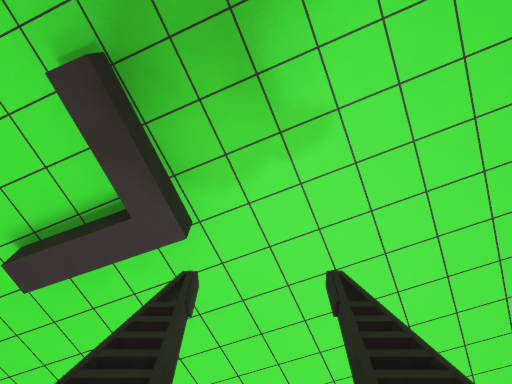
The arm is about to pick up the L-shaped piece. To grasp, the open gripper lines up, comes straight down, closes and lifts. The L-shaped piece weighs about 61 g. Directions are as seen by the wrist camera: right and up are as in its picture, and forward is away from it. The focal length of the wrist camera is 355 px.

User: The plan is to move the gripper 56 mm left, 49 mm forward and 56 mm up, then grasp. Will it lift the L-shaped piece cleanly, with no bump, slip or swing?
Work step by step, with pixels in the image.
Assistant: Open fingertips: [97, 136] and [187, 136]
Their height above the table: 12 mm
Way in: a finger hits the L-shaped piece at [90, 146].
Answer: No.

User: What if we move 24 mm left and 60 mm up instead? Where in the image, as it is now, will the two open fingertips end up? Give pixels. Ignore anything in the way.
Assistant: [127, 102] and [253, 100]

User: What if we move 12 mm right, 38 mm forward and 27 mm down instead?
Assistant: [239, 318] and [335, 318]

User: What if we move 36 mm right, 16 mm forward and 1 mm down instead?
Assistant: [298, 269] and [410, 269]

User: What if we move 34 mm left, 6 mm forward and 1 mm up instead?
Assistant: [107, 270] and [227, 270]

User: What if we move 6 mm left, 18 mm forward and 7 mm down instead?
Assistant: [190, 285] and [300, 284]

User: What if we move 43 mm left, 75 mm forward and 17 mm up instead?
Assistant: [143, 214] and [221, 213]

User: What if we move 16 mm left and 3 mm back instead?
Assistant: [149, 280] and [279, 280]

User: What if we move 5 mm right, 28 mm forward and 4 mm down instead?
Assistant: [222, 270] and [324, 269]
